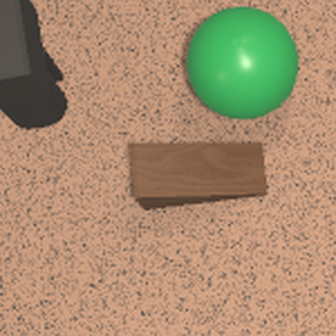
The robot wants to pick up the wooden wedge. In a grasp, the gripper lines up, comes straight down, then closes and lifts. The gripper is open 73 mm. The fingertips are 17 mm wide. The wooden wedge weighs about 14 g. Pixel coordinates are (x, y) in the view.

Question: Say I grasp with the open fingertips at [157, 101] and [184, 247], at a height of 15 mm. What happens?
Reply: It's held firmly, and lifts cleanly.
